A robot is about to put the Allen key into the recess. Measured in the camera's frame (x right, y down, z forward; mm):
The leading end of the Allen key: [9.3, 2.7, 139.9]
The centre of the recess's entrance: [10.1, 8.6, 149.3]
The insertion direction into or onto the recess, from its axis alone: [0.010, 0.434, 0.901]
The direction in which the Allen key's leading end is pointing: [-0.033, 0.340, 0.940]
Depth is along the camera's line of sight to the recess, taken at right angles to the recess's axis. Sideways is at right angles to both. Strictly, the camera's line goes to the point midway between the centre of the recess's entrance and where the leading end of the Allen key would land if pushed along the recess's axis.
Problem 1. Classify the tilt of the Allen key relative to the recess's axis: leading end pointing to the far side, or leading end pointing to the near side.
far side
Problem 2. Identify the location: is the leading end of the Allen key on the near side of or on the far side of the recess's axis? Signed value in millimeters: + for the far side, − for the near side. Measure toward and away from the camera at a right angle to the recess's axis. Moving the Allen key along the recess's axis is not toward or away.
1.1
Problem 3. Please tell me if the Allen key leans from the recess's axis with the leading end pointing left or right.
left
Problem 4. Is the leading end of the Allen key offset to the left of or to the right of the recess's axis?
left
